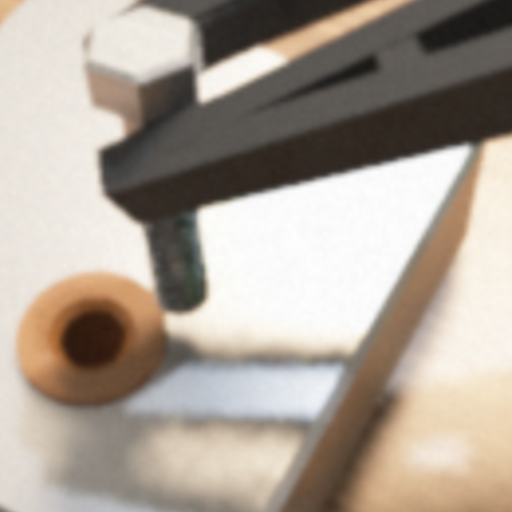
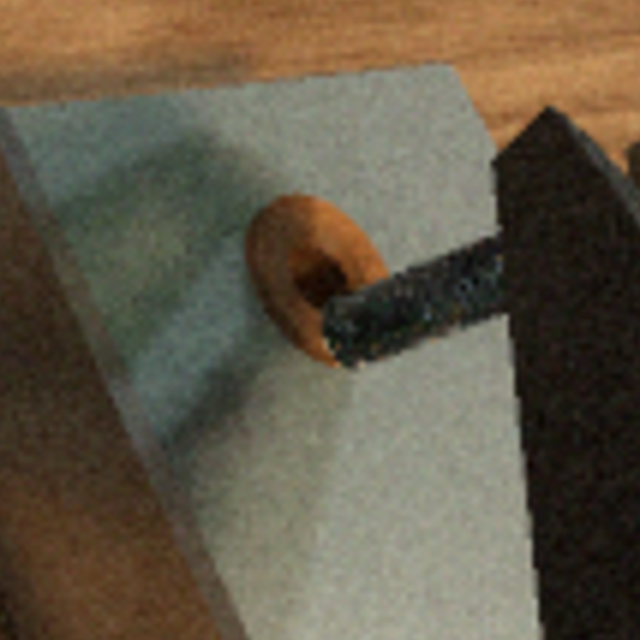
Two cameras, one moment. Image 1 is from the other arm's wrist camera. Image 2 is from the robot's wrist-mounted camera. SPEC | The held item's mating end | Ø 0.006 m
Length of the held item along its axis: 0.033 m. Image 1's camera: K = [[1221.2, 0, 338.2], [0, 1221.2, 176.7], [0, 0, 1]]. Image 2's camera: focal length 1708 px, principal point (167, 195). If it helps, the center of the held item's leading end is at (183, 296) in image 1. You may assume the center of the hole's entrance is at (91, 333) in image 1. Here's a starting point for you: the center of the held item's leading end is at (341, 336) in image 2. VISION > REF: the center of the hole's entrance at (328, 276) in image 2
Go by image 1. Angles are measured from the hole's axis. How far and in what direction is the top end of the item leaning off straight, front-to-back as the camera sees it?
10° away from the camera
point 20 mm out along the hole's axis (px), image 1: (63, 225)
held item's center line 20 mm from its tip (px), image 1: (159, 152)
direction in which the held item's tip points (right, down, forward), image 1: [0.02, 0.73, 0.68]
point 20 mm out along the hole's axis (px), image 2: (504, 162)
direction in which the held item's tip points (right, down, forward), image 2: [-0.74, 0.36, 0.57]
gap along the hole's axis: 4.5 mm
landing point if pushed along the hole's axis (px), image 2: (303, 359)
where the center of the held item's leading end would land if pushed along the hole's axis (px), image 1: (186, 318)
